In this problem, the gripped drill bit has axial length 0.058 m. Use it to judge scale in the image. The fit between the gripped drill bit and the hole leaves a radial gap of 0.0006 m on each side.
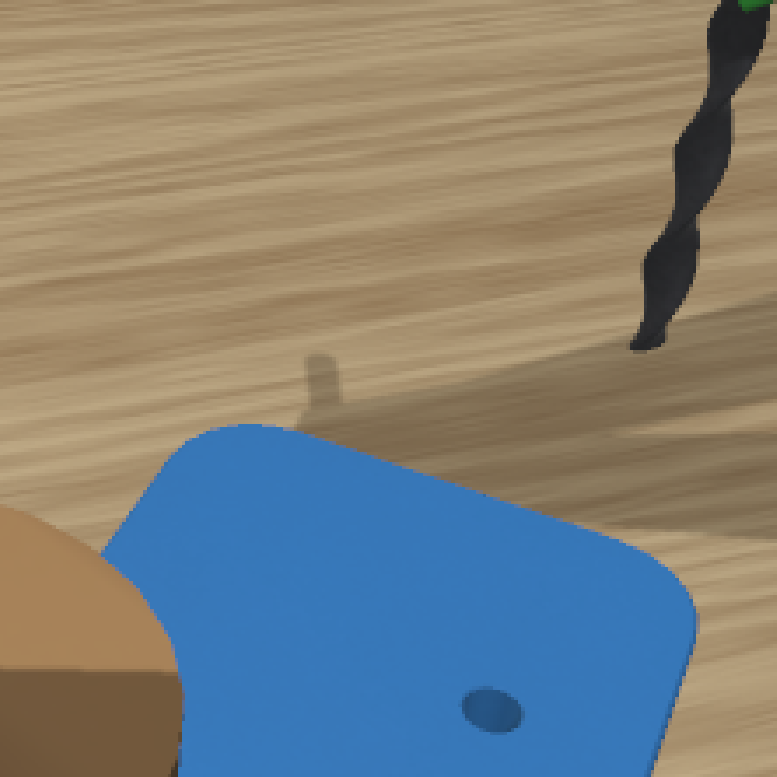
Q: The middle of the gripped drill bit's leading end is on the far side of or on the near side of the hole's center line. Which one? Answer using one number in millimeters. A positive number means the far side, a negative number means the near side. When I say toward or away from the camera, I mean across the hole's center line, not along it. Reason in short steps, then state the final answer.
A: Bottom at [648, 341], hole at [493, 708]
Gap along the axis ≈ 35.3 mm
Pushed straight in, it lands at [553, 683]
Its miss has a component of 40.7 px to the far side
Scale that way ≈ 8.62 px/mm
Offset = 40.7 / 8.62 = 4.7 mm
Answer: 4.7
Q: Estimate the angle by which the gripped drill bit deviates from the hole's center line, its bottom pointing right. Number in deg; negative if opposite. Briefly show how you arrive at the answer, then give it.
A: Bottom at [648, 341]
20 mm back along its center line: [716, 101]
If it were straight, that would be at [714, 101]
The difference has a component of 2.3 px right
At about 15.4 px/mm, that's 2.3 / 15.4 = 0.1 mm
Its top leans asin(0.1 / 20) = 0° that way
Answer: 0
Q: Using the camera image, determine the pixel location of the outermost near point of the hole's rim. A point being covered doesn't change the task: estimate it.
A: [487, 729]
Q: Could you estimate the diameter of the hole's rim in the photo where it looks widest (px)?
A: 62 px
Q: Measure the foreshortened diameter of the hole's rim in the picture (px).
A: 43 px
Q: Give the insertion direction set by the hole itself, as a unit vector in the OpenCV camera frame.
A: [-0.09, 0.78, 0.62]
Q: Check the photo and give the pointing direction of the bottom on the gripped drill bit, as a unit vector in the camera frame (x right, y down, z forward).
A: [-0.10, 0.78, 0.62]
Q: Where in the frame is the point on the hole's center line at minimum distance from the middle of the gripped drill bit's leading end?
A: [581, 364]
